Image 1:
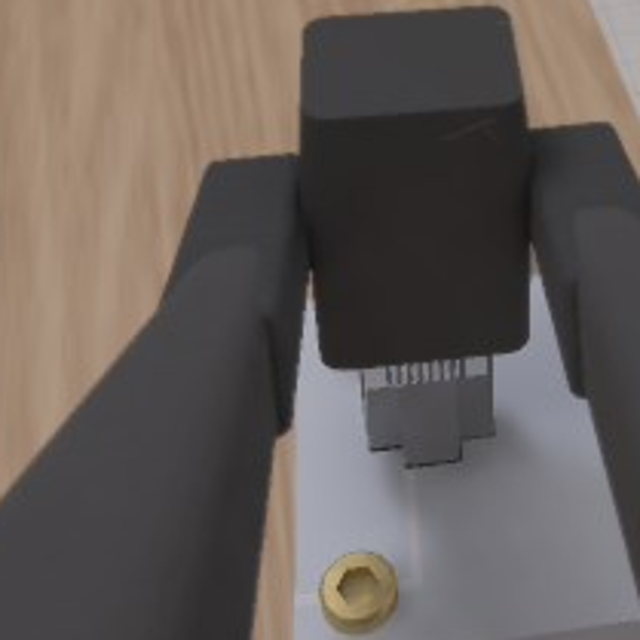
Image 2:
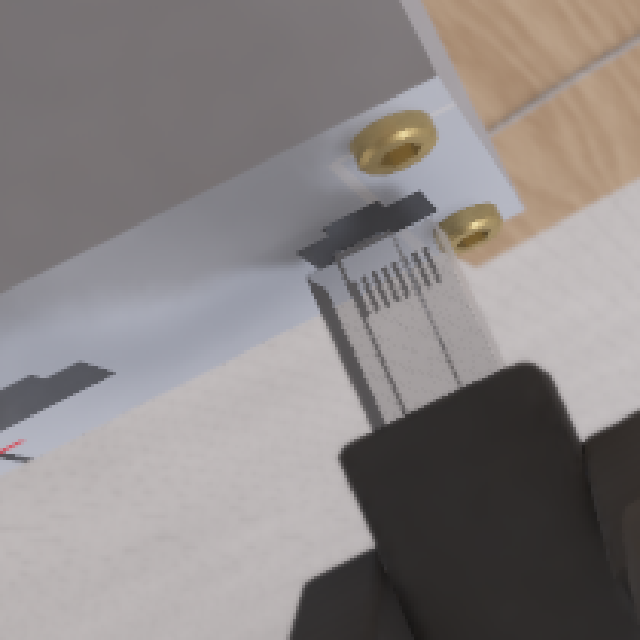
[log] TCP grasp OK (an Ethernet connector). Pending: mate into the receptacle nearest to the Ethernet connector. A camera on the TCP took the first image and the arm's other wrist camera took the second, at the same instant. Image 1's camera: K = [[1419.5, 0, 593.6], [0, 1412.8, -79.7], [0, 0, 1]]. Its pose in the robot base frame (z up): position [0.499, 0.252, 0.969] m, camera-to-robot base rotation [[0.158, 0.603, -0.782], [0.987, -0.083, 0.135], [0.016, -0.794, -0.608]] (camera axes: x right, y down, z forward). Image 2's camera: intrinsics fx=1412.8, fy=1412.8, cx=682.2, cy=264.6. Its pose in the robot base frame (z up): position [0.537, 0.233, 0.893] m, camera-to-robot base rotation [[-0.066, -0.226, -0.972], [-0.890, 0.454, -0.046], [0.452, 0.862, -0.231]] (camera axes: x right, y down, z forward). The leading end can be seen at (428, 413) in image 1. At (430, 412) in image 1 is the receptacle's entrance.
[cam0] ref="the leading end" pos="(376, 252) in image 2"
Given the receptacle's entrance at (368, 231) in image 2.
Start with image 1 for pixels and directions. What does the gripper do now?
Swing the Ethernet connector's rear end 3° to the near side, pivoting on its leading end. Move the Ethernet connector 1.9 mm to the far side. Then guide it straight in.
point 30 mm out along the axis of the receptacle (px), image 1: (410, 203)
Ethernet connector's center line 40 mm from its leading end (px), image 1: (411, 90)
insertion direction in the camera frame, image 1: [-0.02, 0.79, 0.61]
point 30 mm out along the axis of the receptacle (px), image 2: (512, 538)
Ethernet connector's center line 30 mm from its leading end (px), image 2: (518, 571)
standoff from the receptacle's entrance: 2.8 mm
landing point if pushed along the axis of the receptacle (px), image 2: (363, 225)
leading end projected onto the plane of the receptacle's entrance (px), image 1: (430, 430)

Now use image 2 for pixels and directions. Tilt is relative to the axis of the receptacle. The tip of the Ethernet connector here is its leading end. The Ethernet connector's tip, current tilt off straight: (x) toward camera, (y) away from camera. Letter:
x

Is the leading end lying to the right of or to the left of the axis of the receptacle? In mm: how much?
left, 0.1 mm

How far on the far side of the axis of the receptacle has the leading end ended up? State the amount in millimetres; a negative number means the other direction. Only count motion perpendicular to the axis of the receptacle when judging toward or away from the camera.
-1.9

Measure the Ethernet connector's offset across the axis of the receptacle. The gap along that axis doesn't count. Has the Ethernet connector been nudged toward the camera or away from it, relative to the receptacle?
Toward it
